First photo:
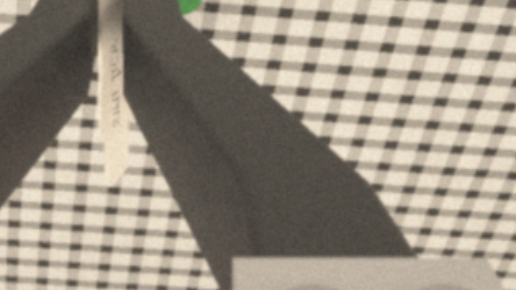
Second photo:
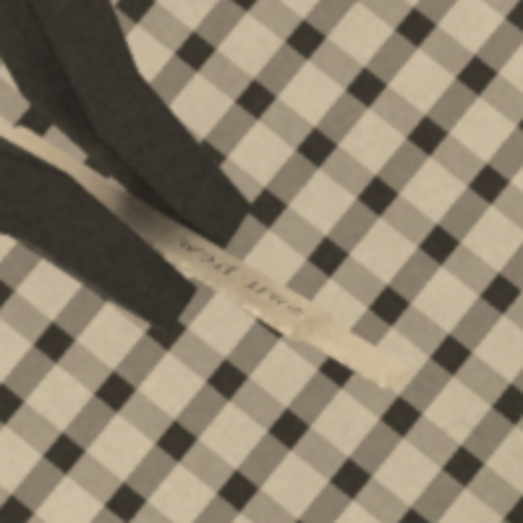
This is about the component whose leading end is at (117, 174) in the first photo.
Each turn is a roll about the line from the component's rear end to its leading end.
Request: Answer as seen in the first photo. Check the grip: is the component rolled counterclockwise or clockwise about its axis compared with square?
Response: Clockwise
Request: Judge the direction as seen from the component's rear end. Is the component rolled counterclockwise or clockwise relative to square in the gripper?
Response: Clockwise
